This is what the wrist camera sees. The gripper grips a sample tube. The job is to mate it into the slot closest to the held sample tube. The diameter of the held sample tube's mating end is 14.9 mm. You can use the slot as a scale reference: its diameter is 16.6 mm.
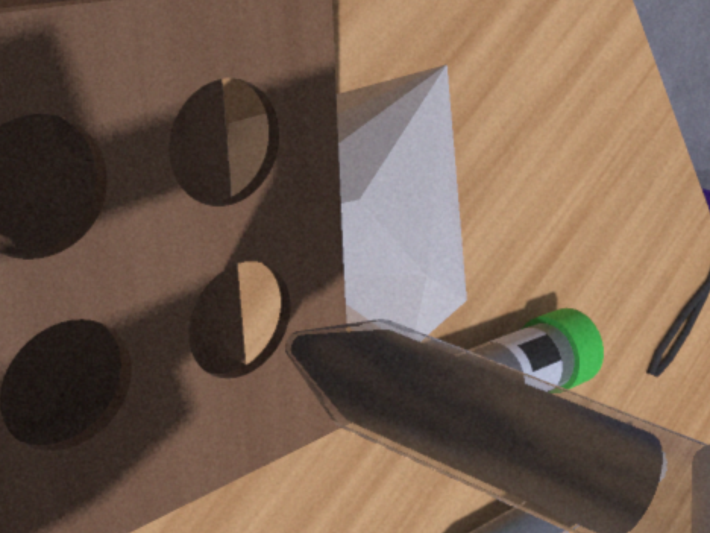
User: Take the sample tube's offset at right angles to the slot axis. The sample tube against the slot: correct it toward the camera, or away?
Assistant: toward the camera
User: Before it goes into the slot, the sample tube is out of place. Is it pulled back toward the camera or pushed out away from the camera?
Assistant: Pushed out
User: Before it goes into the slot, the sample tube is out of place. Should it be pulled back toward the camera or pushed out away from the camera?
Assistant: Pulled back
